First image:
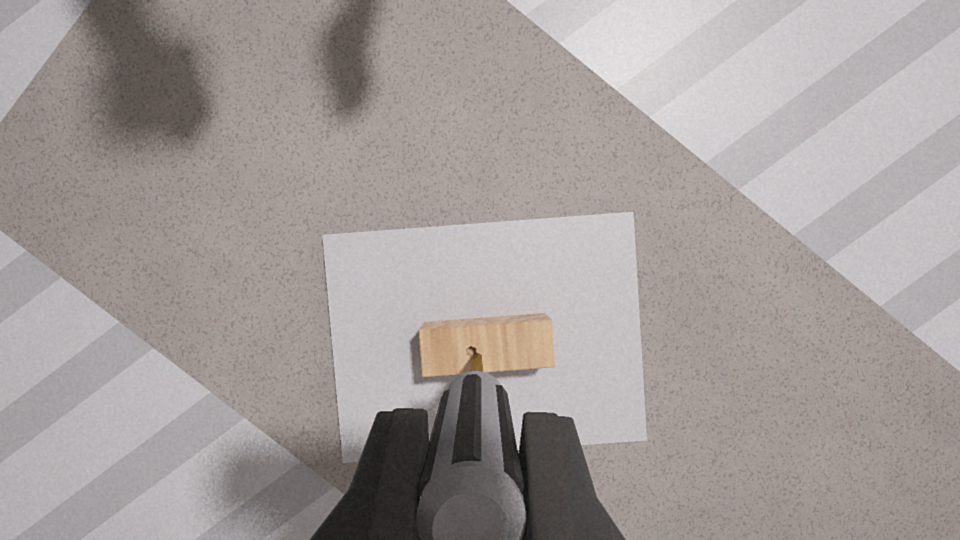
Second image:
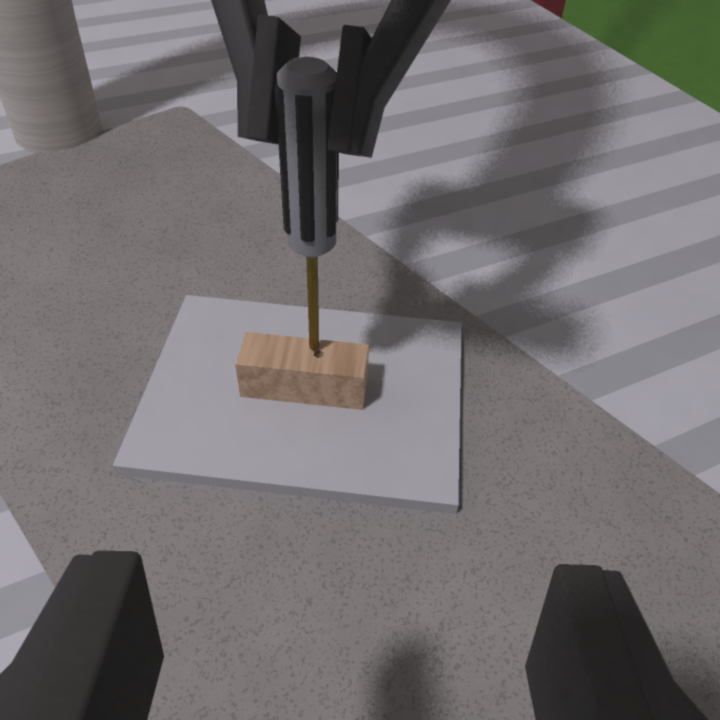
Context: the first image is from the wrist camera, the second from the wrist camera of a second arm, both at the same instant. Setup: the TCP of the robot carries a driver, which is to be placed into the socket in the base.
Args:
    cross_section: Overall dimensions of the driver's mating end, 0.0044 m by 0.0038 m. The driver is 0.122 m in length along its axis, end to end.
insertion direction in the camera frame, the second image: [-0.03, 0.68, 0.73]

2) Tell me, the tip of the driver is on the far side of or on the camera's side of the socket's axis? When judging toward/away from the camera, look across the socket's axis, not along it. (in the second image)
far side

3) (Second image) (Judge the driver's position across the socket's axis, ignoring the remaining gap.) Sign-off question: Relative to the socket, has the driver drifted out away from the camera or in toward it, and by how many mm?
Out away from the camera, 2.7 mm
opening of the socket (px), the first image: (471, 351)

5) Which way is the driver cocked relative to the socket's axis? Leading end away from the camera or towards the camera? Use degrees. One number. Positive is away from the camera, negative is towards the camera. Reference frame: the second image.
0

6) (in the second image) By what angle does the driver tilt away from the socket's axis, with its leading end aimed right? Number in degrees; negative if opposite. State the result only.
0
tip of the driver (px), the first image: (477, 357)
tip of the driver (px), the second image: (314, 347)
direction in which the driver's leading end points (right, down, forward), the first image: [0.00, -0.05, 1.00]
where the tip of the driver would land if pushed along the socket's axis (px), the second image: (314, 349)
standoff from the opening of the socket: 1.3 mm
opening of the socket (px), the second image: (318, 354)
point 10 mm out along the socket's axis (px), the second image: (318, 337)
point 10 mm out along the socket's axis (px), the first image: (470, 357)

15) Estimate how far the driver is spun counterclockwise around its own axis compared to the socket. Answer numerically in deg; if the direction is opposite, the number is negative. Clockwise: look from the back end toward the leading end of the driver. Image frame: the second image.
-6
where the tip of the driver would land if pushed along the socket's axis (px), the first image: (477, 356)
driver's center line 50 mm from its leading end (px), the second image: (312, 255)

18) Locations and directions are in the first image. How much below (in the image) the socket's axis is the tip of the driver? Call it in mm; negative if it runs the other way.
2.2

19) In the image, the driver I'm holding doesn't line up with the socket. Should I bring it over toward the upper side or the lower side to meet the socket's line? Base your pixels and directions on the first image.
upper
